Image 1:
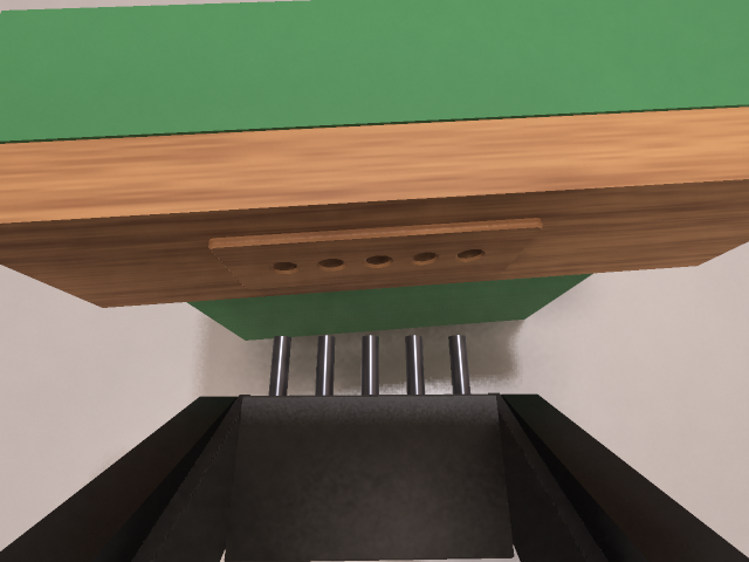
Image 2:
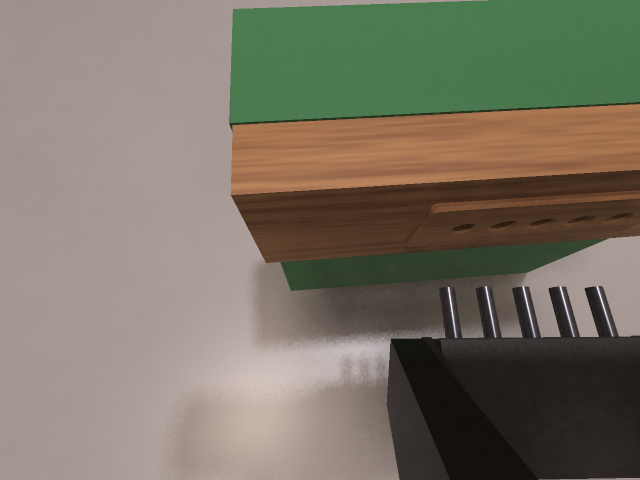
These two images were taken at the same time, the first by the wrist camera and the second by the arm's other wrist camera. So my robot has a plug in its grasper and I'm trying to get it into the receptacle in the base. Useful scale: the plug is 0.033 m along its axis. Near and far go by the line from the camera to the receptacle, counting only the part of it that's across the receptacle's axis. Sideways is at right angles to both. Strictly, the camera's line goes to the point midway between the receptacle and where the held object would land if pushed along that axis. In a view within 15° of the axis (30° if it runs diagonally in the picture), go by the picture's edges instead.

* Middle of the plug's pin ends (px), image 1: (370, 337)
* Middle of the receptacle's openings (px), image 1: (378, 262)
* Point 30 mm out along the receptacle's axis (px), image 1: (395, 454)
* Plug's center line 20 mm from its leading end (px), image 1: (370, 457)
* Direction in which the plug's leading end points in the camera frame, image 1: [-0.01, -0.94, 0.35]
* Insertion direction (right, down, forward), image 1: [-0.08, -0.93, 0.36]
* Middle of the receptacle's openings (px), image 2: (541, 223)
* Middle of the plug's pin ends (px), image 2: (520, 287)
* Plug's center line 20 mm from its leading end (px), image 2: (544, 391)
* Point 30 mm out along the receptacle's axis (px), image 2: (601, 387)
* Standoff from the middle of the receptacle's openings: 11 mm
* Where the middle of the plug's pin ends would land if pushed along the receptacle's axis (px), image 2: (505, 240)
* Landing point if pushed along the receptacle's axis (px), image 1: (366, 281)
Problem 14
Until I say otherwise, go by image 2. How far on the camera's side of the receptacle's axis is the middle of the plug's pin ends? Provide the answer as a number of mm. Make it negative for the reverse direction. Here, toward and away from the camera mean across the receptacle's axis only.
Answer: -6
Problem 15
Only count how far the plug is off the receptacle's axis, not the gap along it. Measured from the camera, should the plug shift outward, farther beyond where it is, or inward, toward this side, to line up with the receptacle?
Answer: Inward
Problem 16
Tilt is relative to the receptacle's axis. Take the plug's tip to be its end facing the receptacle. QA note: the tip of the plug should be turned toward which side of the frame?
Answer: Left
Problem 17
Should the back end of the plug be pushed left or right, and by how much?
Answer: Right, 4°
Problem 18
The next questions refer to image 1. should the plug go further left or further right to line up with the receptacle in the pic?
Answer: further right
